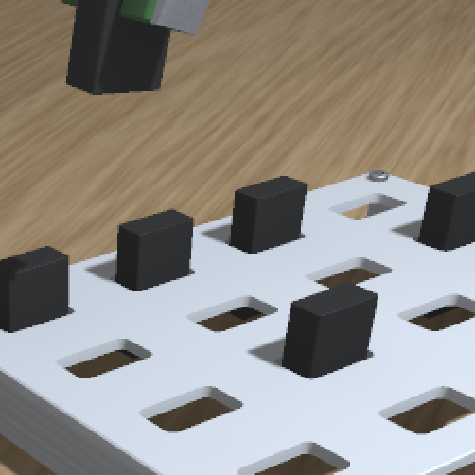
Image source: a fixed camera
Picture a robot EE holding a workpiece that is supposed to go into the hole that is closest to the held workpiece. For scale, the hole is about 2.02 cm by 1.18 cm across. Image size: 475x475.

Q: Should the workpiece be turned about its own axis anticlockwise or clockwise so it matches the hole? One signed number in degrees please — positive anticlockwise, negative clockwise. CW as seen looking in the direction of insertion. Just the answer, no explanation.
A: -2.3

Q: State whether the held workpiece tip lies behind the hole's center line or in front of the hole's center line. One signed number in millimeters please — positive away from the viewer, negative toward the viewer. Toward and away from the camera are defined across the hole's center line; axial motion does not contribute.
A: 0.9

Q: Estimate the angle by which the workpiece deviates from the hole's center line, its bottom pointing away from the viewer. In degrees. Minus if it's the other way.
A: -3.0

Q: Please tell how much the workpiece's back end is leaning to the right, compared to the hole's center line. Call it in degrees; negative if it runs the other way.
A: 7.8

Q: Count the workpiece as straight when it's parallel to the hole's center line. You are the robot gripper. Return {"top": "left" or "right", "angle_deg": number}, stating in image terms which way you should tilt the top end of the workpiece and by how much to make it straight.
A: {"top": "left", "angle_deg": 7.8}
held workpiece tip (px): (113, 86)
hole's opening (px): (104, 358)
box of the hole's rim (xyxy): [52, 336, 156, 380]
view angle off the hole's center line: 64.0°
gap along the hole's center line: 55.9 mm
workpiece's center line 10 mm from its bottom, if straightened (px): (115, 28)
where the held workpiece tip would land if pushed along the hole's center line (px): (102, 356)
